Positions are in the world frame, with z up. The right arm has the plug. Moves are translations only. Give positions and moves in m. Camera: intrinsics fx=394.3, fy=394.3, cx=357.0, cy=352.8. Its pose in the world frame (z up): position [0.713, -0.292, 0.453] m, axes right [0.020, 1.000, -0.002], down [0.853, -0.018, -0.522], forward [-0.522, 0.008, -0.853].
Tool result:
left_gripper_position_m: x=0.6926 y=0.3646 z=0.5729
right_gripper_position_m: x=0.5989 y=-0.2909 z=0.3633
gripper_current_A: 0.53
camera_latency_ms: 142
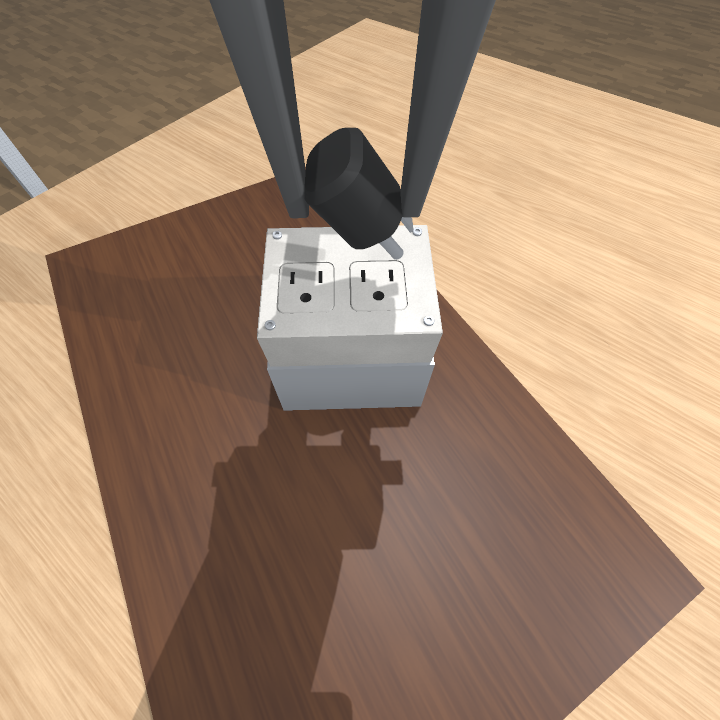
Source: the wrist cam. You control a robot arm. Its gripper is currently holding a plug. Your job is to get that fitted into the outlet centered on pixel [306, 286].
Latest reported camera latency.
142 ms
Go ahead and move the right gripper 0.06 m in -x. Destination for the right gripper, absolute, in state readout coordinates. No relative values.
x=0.5389 y=-0.2909 z=0.3633
